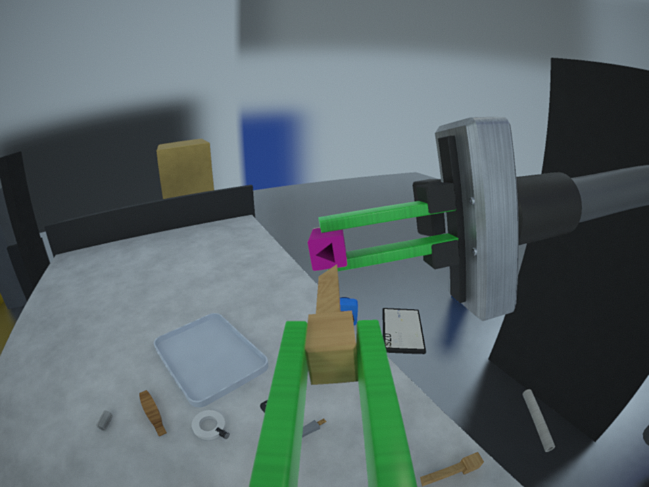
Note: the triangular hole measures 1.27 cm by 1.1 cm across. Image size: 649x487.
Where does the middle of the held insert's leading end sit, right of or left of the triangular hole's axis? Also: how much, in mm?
Right, 3 mm
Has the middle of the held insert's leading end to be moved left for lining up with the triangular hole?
Yes
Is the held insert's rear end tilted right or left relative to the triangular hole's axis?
Right
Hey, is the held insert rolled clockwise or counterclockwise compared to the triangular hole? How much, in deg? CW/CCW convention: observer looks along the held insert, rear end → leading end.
Clockwise, 3°
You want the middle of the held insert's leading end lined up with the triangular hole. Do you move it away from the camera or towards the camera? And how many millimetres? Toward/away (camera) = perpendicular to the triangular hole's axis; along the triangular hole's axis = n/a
Towards, 6 mm
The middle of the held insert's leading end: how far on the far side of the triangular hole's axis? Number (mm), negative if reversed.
6
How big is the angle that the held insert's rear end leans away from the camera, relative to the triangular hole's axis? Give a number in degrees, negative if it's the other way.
4
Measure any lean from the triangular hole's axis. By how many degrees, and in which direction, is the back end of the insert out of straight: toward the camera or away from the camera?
4°, away from the camera
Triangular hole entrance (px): (327, 253)
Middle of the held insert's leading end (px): (331, 275)
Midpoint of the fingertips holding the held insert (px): (332, 341)
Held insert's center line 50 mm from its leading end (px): (332, 325)
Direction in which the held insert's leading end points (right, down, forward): [0.03, -0.31, 0.95]
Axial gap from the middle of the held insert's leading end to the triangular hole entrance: 19 mm
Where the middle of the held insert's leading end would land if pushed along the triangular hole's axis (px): (332, 264)
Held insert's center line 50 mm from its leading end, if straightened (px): (328, 318)
